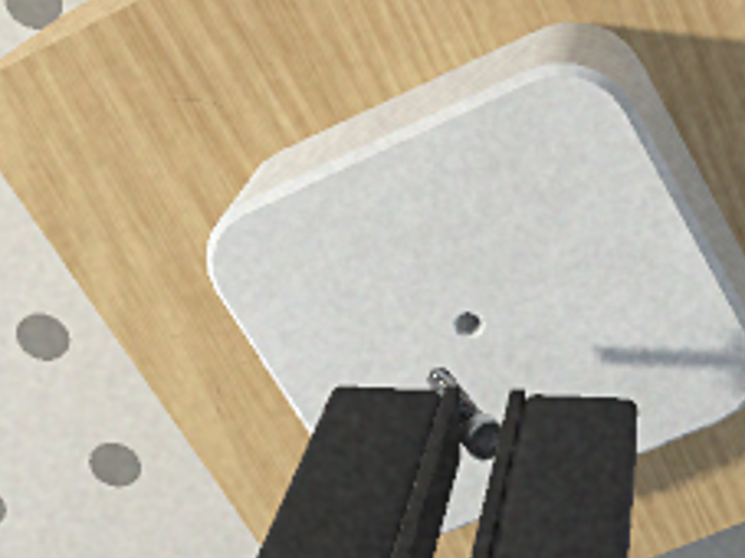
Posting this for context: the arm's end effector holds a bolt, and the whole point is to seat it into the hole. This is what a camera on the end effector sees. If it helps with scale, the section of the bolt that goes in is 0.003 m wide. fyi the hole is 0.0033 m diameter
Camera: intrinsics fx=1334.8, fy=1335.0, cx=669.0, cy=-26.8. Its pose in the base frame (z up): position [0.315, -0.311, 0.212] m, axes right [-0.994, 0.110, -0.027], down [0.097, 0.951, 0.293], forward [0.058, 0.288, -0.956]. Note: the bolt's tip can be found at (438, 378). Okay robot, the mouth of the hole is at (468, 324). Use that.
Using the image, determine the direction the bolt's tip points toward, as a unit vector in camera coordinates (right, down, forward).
[-0.40, -0.04, 0.91]

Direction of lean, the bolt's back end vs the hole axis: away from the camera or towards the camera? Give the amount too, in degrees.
Towards, 21.9°

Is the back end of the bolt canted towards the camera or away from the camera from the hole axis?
Towards

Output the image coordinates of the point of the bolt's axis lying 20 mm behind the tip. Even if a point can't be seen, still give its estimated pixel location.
(481, 433)

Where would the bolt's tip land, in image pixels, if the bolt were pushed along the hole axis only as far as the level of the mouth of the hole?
(454, 330)

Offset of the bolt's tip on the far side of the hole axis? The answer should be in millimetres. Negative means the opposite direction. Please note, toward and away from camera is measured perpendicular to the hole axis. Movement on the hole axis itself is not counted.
1

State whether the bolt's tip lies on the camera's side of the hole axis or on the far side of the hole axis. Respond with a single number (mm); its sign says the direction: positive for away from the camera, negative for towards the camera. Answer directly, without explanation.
1

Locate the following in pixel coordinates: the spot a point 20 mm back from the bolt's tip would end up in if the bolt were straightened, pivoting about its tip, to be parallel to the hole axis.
(404, 481)

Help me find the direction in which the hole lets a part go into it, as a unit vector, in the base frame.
[0.00, 0.00, -1.00]

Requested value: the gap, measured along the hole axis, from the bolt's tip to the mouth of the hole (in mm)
11 mm

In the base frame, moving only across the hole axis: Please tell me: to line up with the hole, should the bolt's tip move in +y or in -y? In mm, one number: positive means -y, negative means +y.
1
